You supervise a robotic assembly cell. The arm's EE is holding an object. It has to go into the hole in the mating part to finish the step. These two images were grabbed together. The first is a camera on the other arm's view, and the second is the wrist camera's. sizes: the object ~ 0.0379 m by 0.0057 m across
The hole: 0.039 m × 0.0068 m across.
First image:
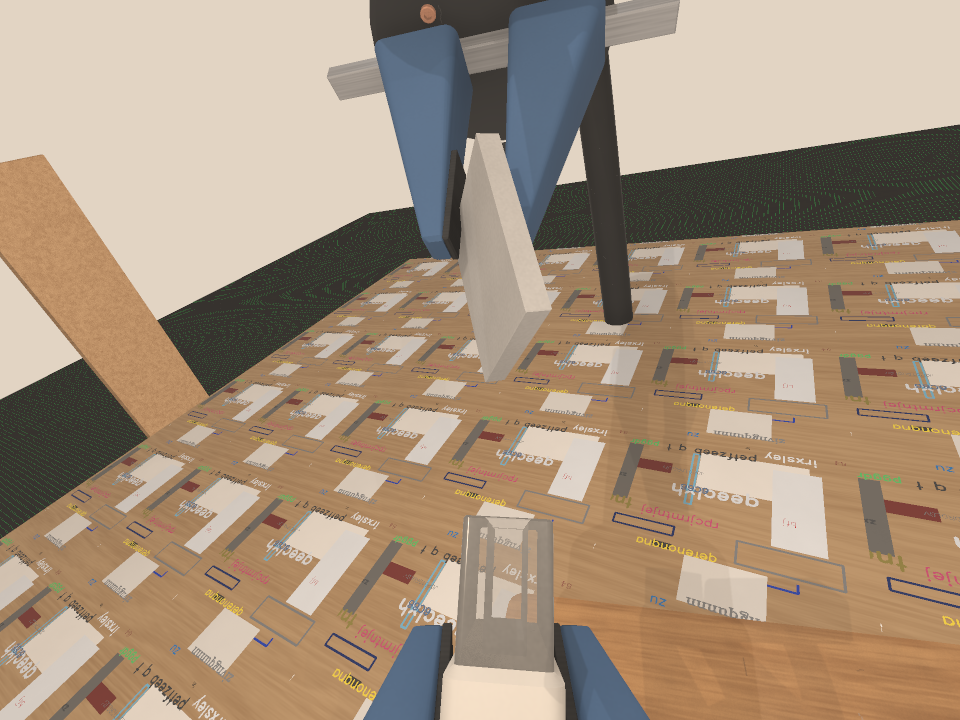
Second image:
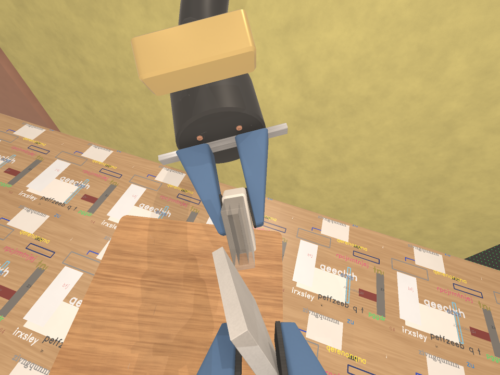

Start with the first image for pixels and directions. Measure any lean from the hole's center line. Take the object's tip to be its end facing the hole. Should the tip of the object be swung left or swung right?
It should be swung left.
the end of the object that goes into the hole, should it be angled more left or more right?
left
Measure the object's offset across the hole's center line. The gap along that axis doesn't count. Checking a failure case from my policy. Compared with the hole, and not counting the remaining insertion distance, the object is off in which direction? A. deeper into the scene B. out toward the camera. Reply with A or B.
B
